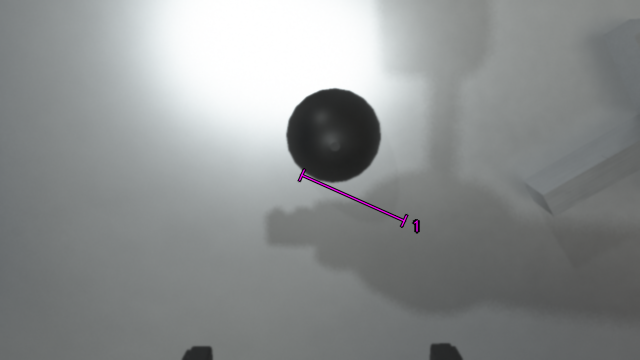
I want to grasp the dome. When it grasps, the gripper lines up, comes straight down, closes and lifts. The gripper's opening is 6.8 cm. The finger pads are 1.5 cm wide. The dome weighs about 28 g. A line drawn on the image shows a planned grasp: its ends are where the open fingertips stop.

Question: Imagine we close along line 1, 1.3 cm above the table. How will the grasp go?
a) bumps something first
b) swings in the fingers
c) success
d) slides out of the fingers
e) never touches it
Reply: a

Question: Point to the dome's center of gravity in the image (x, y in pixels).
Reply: [334, 139]
